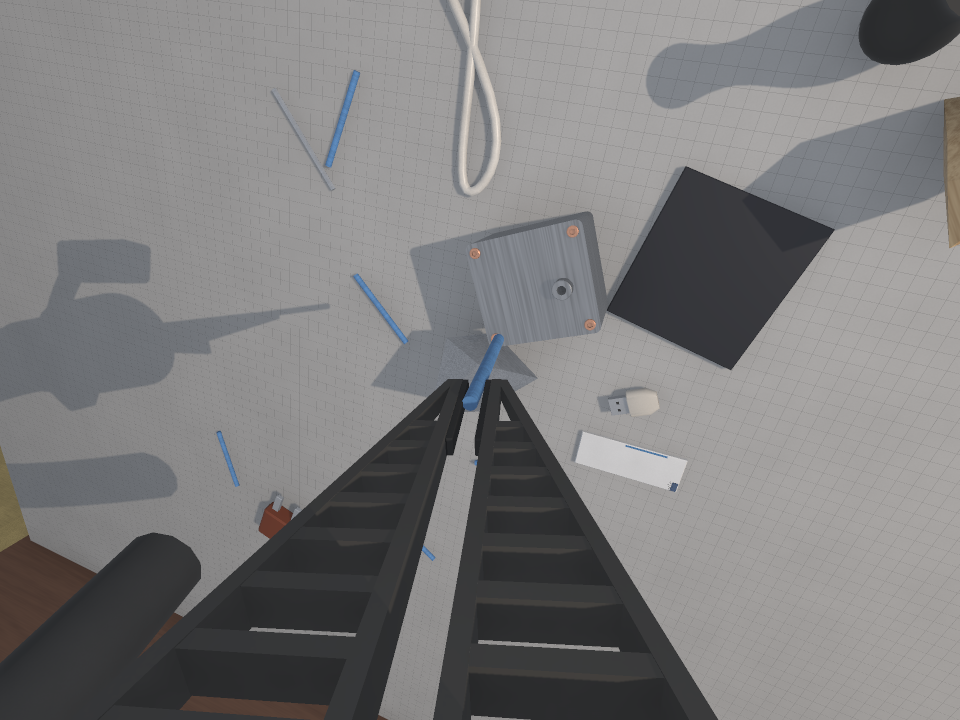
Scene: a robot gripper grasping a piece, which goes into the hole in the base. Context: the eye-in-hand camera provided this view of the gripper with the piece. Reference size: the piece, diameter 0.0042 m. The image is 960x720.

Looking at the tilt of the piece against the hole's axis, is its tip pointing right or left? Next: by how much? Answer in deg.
9 deg left

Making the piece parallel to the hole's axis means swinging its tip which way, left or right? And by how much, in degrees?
9 deg right

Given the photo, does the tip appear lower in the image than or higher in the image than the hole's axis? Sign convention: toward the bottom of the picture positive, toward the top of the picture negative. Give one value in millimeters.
0

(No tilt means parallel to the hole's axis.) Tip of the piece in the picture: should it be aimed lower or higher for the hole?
higher

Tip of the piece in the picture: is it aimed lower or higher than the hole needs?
lower

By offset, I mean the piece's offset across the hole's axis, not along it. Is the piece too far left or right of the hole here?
left
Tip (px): [498, 339]
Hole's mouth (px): [561, 290]
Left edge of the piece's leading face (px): [493, 338]
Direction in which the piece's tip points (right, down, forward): [0.17, -0.31, 0.93]
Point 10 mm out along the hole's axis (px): [558, 295]
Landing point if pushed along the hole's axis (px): [542, 288]
